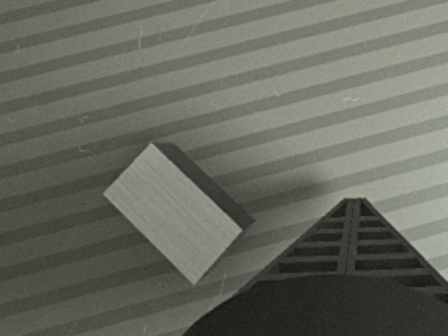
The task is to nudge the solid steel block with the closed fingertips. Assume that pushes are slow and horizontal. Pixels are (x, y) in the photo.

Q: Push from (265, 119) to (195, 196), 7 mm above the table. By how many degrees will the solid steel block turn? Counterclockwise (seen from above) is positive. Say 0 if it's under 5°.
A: 0
